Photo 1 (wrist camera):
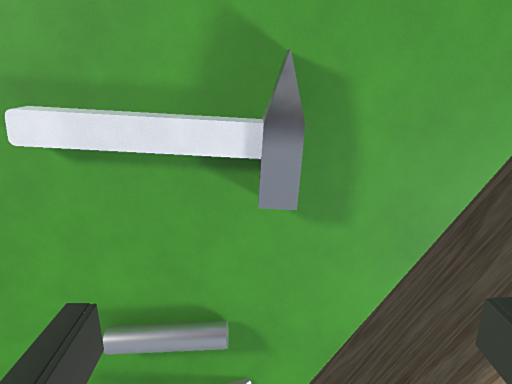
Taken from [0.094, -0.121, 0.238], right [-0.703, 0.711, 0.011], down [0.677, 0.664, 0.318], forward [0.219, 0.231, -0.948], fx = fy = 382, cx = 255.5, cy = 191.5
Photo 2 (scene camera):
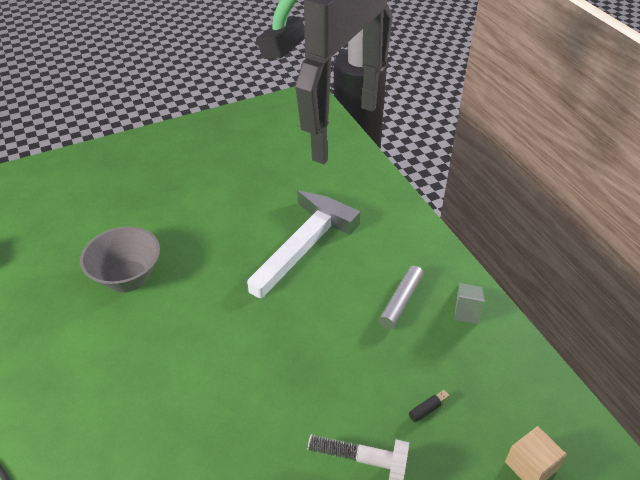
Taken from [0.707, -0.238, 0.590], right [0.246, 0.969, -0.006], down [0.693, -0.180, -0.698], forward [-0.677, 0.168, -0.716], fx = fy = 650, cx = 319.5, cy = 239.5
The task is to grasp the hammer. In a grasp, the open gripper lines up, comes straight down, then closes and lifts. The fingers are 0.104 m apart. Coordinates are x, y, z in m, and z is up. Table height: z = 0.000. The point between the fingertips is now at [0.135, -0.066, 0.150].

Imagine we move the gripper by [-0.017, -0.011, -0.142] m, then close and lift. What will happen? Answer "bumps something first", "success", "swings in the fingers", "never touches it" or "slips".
bumps something first

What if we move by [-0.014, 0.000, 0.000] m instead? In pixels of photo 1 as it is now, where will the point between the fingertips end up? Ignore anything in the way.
[328, 292]

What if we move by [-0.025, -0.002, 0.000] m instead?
[354, 261]
